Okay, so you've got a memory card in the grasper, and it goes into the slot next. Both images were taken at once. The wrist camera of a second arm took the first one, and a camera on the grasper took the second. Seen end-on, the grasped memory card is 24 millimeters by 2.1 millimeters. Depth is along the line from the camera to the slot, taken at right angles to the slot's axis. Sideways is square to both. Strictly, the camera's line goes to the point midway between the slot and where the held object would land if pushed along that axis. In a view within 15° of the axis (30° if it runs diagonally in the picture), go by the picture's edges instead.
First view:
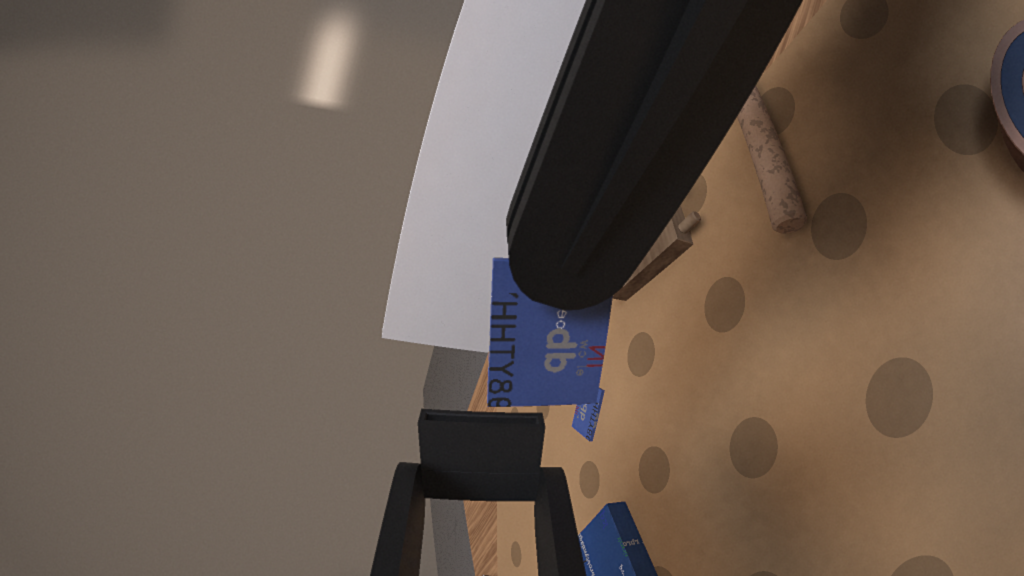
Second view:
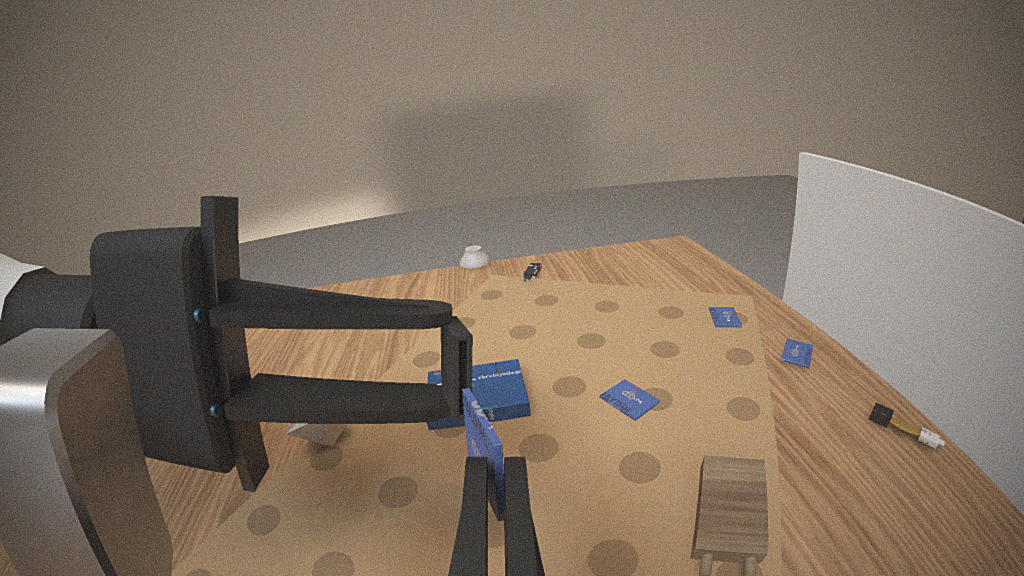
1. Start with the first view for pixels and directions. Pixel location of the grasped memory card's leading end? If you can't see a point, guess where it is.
[542, 403]
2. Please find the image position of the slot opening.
[481, 418]
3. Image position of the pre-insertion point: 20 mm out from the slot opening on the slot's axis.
[484, 336]
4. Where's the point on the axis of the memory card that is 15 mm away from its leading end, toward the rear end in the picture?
[548, 342]
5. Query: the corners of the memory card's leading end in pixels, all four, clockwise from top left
[486, 402], [593, 398], [596, 403], [487, 407]
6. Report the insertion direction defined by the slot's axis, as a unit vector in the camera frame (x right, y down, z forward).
[-0.05, 0.96, 0.27]
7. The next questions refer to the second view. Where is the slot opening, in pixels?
[463, 379]
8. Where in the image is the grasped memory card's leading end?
[468, 423]
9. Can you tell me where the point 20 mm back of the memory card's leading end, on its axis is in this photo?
[486, 459]
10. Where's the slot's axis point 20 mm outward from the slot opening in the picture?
[480, 409]
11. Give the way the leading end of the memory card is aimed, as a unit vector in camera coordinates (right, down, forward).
[-0.32, -0.15, 0.93]
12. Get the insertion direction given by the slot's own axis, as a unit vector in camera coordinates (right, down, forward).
[-0.32, -0.15, 0.93]
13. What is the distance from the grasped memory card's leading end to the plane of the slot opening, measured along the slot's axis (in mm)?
4.0
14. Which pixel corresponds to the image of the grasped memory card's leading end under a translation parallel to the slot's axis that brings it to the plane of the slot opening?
[465, 417]
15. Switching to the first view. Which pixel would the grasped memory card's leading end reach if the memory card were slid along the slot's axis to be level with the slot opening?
[540, 418]
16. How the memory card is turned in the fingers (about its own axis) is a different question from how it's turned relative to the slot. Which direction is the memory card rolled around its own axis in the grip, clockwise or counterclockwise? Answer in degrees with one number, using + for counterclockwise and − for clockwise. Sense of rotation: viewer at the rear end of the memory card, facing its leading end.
+2.7
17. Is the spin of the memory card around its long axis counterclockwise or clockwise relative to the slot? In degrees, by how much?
3.9° counterclockwise
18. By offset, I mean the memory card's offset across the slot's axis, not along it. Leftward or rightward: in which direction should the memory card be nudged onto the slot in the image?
Leftward
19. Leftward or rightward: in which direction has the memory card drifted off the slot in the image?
Rightward
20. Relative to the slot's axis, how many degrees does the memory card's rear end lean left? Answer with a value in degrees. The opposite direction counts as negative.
0.0
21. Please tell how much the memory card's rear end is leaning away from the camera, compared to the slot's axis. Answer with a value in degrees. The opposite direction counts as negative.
0.0
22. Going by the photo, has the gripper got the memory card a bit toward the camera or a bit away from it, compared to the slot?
A bit away from the camera, 1.7 mm.
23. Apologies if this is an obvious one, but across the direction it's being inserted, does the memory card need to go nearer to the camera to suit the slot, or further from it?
nearer
